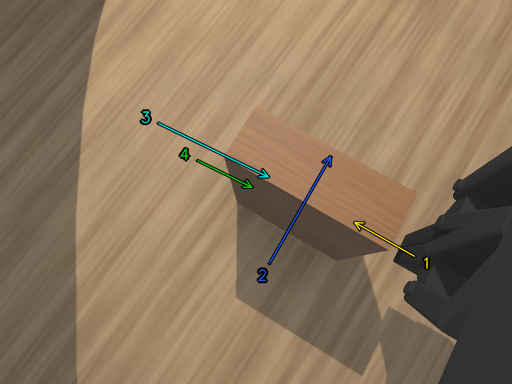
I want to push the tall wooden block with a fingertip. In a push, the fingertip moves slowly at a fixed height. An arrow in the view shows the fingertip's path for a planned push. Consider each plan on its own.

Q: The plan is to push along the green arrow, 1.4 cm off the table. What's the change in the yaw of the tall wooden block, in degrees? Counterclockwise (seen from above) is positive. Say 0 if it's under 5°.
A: 0

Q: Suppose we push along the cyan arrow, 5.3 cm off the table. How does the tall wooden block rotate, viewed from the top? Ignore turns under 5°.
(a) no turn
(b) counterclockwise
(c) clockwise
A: a

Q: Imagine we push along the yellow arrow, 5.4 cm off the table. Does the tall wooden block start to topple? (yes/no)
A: no
